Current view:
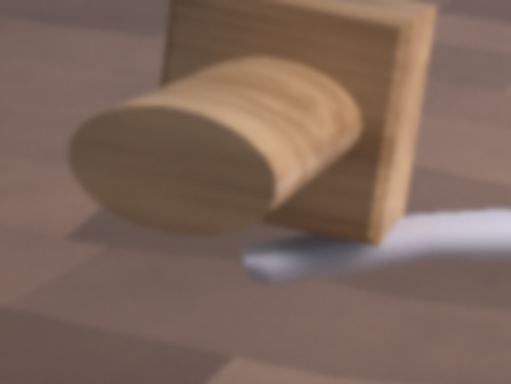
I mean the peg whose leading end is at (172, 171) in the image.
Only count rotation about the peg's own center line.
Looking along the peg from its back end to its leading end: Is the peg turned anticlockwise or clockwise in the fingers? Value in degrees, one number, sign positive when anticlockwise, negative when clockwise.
16
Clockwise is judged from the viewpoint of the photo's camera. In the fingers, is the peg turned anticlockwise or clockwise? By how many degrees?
clockwise, 16 deg
